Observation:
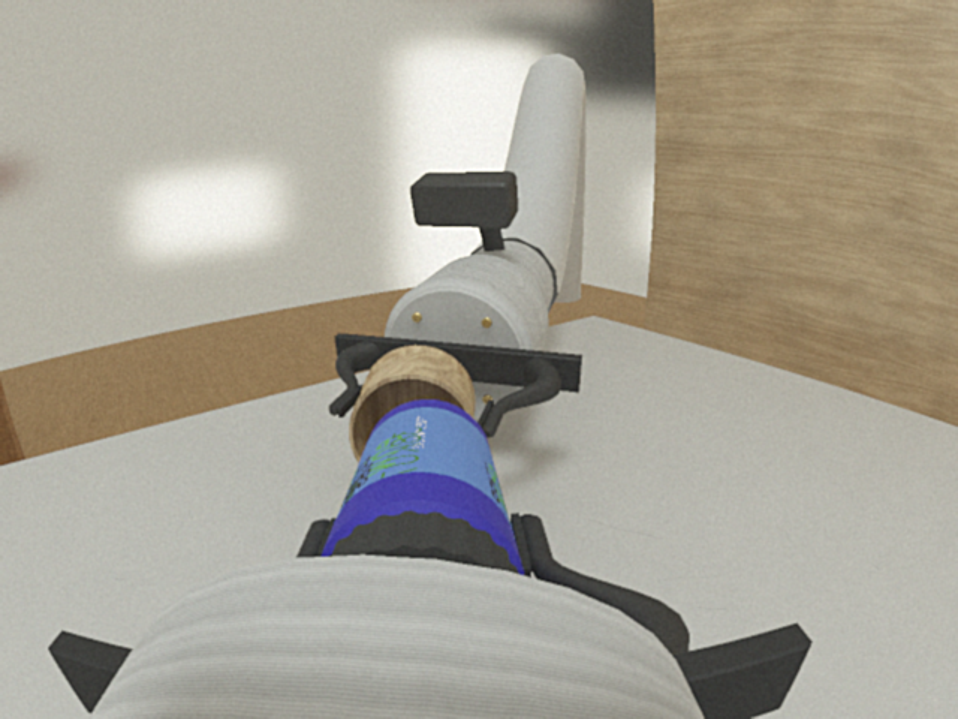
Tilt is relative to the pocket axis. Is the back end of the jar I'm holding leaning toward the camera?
Yes.
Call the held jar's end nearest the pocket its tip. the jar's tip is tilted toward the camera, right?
no
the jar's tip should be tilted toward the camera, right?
yes
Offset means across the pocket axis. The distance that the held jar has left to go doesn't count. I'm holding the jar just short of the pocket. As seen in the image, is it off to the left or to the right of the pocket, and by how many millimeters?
To the right, 6.7 mm
